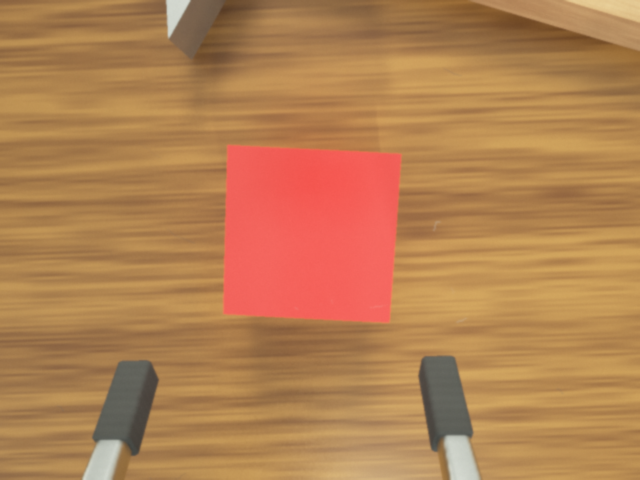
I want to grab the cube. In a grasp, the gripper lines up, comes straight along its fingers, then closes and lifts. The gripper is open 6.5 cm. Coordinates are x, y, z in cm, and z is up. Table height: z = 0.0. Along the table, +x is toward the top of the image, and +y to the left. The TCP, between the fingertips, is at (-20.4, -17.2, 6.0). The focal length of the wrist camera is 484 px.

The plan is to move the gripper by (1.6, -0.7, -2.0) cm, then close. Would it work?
Yes.
